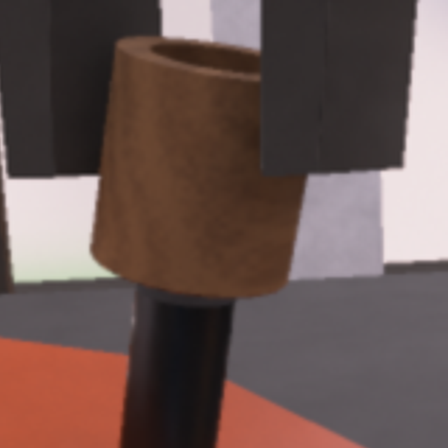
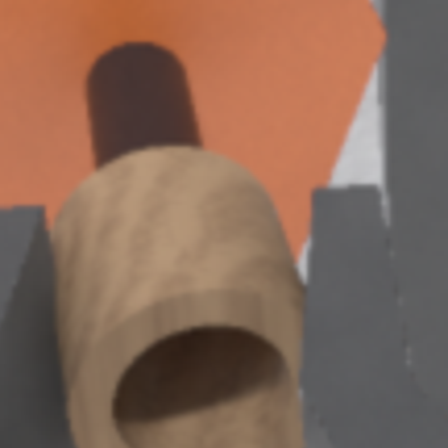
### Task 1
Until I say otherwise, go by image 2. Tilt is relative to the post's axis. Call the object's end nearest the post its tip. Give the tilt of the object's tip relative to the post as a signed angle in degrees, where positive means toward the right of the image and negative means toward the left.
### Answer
-2°
